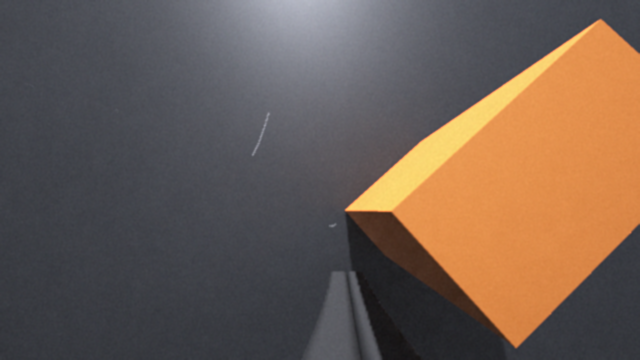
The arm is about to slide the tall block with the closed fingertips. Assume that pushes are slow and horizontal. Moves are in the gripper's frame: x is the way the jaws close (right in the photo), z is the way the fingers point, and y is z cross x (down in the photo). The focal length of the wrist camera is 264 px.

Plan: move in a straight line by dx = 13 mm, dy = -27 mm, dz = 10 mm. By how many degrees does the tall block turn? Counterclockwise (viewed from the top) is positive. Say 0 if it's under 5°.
-10
